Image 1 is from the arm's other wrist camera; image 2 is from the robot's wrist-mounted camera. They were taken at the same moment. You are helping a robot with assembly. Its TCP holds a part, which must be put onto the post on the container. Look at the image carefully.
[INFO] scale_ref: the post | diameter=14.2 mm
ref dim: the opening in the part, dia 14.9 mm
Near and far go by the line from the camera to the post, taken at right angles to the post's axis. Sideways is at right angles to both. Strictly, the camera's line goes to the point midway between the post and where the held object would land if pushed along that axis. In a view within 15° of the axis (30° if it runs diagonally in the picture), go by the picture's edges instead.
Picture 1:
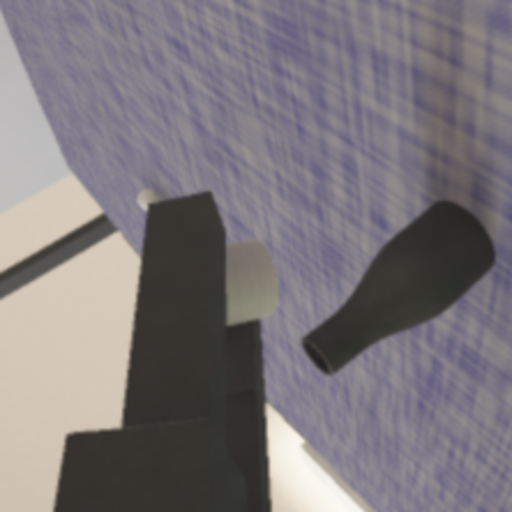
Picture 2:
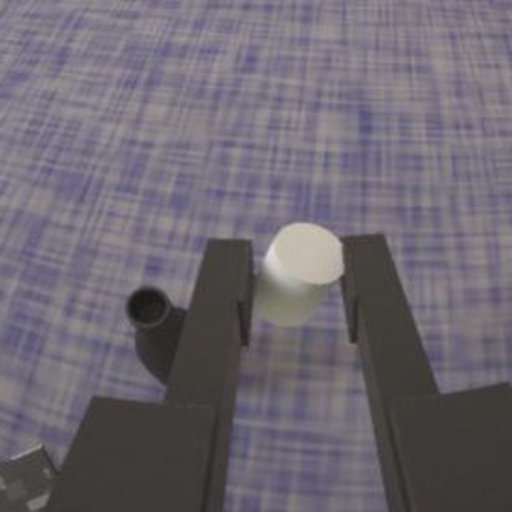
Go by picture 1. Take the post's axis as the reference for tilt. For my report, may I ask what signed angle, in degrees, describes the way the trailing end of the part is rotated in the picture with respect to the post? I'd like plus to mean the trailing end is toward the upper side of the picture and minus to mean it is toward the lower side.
+20°
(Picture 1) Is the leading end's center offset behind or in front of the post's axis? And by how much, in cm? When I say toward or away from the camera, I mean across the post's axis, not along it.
3.1 cm in front
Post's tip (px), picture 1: (315, 357)
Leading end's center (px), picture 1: (261, 276)
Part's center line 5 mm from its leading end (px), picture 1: (242, 281)
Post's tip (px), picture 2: (147, 306)
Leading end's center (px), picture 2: (282, 297)
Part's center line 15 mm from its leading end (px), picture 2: (300, 270)
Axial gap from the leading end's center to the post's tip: 0.7 cm
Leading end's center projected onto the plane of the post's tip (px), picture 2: (283, 306)
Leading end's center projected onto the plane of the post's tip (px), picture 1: (283, 261)
